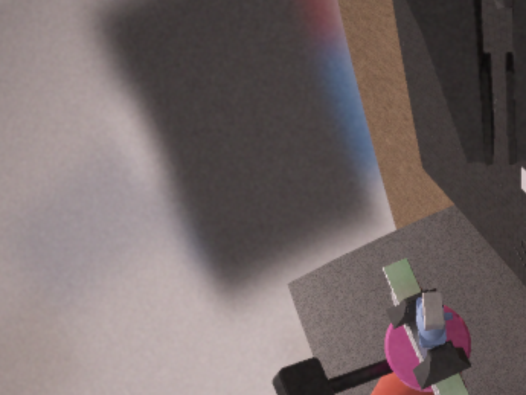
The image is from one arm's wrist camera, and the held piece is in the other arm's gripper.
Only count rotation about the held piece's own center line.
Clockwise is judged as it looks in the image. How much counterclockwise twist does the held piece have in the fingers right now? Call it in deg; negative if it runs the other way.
-19
